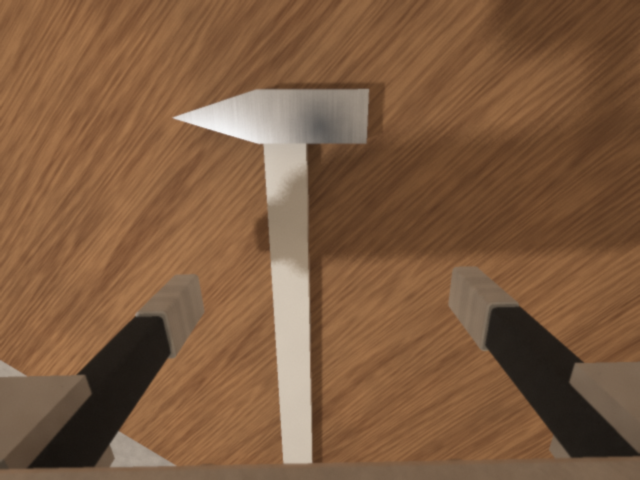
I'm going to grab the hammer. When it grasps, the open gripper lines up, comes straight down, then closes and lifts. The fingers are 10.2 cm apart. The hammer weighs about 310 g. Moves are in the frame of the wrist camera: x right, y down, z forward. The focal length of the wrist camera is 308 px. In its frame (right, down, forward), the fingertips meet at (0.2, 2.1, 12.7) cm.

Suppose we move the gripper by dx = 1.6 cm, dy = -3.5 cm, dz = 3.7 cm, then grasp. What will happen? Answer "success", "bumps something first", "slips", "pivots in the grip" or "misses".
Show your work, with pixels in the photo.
Open fingertips: (258, 216) and (449, 210)
Their height above the table: 0.9 cm
Way in: clear.
The fingers overlap it by 0.8 cm from their tips.
Width at the pads: 2.8 cm
Once gripped, the pads press on it head-on.
Weight: about 310 g
Center of mass: (291, 163), 2.7 cm horizontally from the middle of where it's gripped
The pads can hold that.
Answer: success

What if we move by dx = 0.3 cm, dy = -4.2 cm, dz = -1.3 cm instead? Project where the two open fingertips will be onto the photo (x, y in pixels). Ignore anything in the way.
(195, 186) and (471, 178)

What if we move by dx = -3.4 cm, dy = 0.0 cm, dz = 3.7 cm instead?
(165, 281) and (356, 276)

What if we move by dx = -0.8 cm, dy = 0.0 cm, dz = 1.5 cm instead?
(198, 288) and (419, 282)

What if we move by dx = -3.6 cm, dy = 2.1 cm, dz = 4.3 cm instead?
(166, 318) and (350, 313)

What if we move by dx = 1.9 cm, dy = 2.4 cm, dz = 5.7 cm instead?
(270, 317) and (441, 312)
